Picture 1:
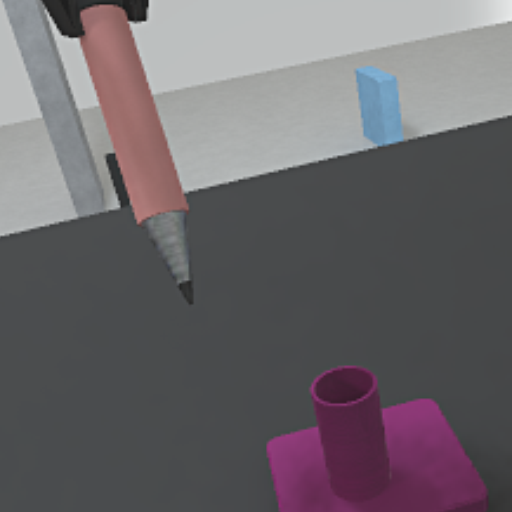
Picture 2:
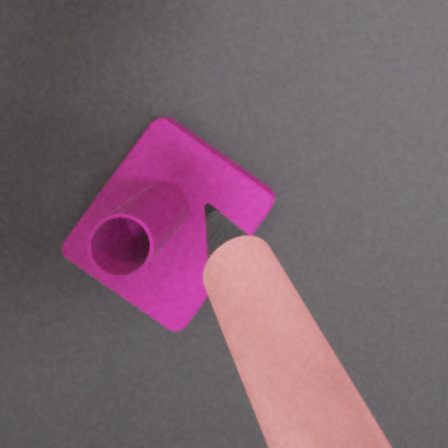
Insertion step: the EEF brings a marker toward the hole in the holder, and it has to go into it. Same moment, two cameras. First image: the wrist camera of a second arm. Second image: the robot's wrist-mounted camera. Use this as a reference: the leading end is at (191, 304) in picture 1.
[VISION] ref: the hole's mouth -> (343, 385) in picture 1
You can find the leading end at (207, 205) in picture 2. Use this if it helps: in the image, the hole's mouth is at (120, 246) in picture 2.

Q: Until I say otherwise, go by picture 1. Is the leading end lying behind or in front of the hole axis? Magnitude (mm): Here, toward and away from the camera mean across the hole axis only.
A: behind, 16 mm

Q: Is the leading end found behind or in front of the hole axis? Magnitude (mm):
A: behind, 16 mm

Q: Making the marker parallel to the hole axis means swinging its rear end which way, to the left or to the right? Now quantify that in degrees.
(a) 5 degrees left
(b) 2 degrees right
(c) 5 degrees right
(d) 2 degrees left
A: c

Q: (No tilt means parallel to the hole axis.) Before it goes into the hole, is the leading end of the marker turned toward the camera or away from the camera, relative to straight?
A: toward

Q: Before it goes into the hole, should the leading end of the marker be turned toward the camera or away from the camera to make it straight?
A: away
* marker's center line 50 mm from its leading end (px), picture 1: (144, 156)
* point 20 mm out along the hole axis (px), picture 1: (334, 334)
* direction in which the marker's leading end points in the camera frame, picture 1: [0.31, 0.95, -0.03]
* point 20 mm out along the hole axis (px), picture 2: (92, 271)
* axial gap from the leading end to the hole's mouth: 33 mm
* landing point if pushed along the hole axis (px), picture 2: (233, 175)
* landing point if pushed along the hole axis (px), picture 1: (215, 388)
